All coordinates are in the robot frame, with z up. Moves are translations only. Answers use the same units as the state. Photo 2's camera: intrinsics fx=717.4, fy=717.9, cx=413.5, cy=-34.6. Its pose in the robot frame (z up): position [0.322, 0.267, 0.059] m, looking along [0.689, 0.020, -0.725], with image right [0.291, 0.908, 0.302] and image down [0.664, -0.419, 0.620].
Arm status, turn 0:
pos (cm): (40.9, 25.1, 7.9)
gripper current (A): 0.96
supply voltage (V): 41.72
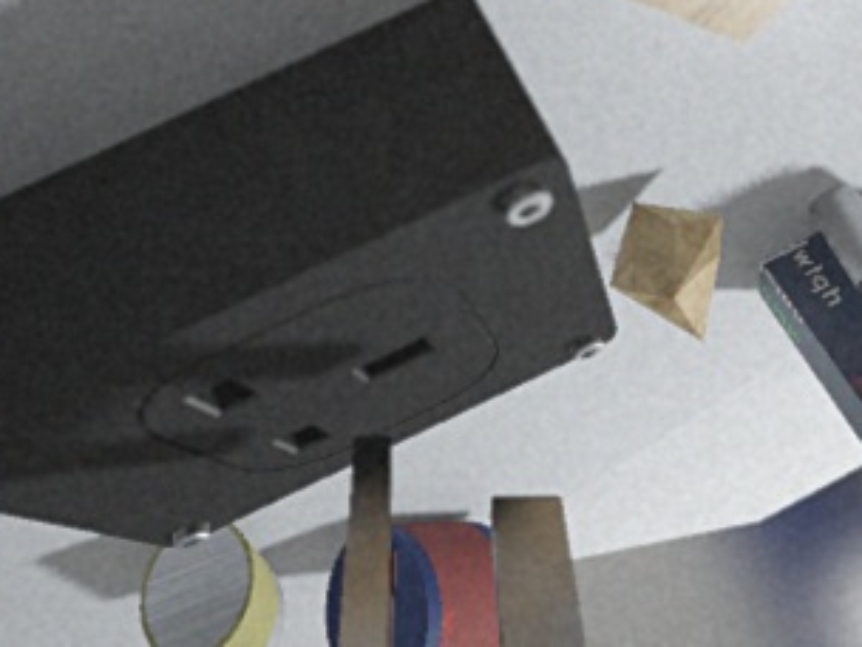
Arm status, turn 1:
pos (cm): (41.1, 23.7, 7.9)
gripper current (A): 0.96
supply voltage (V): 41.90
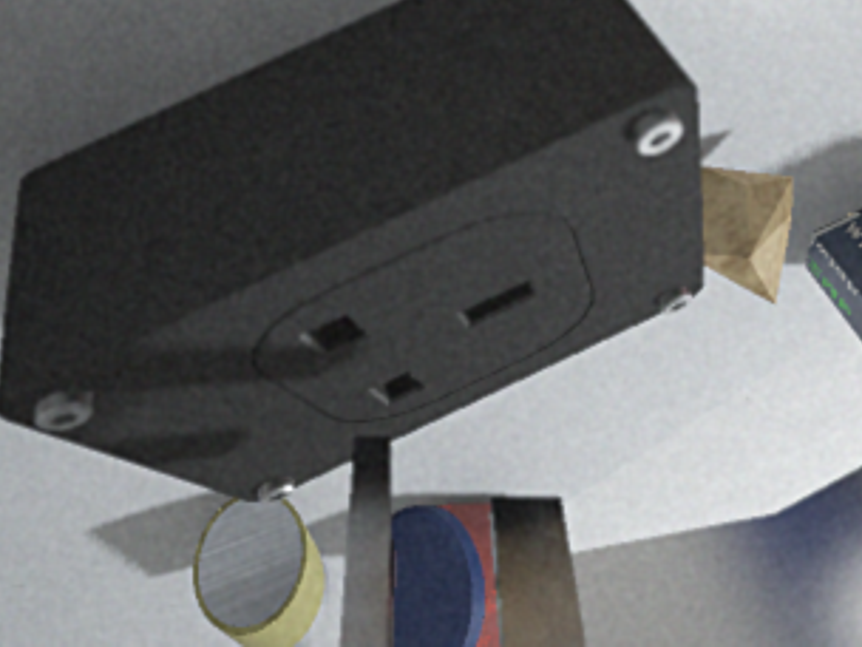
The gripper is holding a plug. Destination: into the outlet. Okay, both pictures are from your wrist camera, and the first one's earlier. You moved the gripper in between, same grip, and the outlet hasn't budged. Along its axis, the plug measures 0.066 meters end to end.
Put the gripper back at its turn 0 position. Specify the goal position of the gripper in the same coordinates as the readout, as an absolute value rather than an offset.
(40.9, 25.1, 7.9)
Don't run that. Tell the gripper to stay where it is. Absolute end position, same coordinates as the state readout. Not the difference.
(41.1, 23.7, 7.9)
